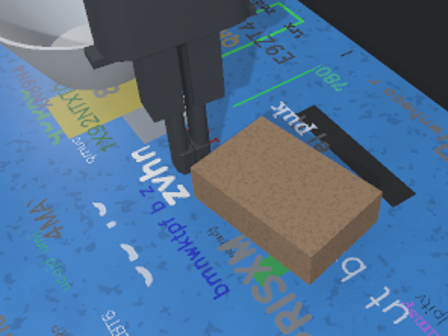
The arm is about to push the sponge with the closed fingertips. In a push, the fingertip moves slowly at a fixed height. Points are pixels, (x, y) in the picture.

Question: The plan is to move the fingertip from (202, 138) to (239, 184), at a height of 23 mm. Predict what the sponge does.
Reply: It slides, and turns counterclockwise by about 15° (seen from above).
